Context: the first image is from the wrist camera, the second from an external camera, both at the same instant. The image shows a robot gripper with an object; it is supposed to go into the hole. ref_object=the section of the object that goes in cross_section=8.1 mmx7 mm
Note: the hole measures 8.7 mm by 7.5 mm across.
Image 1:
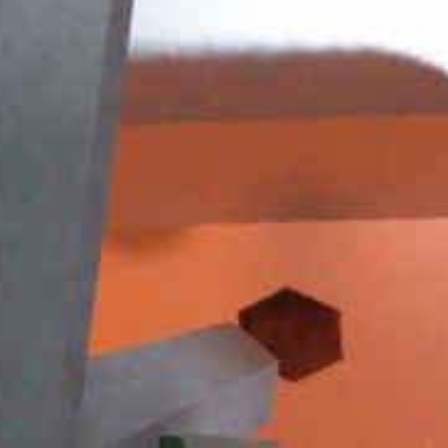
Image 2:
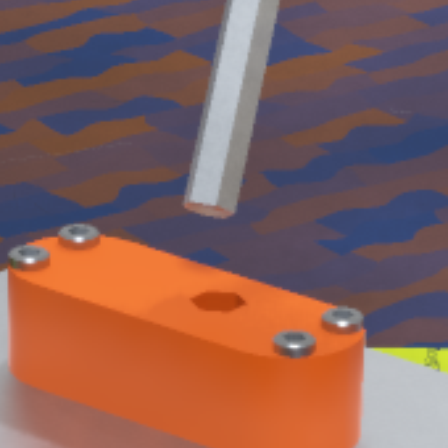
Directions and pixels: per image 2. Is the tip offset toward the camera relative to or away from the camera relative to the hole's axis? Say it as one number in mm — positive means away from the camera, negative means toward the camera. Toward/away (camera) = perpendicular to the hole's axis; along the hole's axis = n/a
6.8
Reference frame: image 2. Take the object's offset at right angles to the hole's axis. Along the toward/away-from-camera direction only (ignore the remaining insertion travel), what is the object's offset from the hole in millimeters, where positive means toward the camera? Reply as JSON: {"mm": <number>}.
{"mm": -6.8}
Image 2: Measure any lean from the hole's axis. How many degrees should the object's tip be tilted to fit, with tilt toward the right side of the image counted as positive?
10.6°
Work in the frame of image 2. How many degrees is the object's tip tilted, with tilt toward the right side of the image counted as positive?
-10.6°
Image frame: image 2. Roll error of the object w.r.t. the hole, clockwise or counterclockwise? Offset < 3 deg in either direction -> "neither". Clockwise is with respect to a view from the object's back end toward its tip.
clockwise
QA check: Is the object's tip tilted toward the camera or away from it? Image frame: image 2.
The tip is tilted 31.5° toward the camera.
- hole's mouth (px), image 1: (290, 335)
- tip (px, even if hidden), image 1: (225, 377)
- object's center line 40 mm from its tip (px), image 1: (116, 427)
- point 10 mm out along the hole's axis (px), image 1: (307, 416)
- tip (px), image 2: (208, 212)
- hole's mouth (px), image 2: (217, 301)
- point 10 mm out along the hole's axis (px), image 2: (219, 238)
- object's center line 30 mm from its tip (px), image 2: (249, 16)
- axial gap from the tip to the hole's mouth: 11.4 mm
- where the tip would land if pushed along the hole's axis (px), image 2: (206, 283)
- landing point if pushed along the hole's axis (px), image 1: (212, 288)
